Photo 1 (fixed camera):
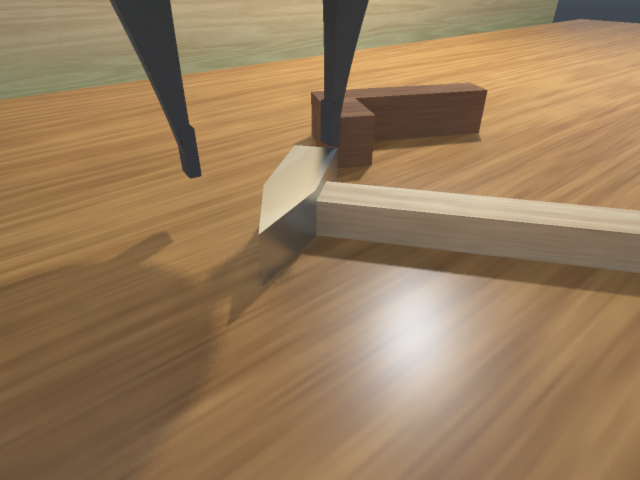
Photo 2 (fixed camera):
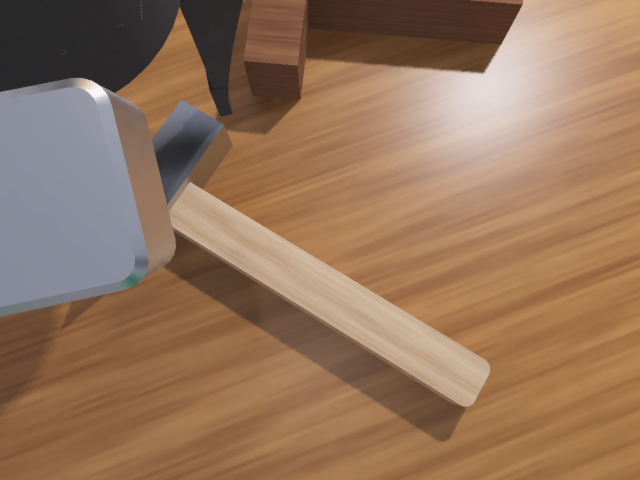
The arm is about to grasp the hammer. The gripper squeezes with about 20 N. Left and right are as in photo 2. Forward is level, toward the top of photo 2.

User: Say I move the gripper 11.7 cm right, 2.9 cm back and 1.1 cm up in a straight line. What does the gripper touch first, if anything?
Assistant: Nothing
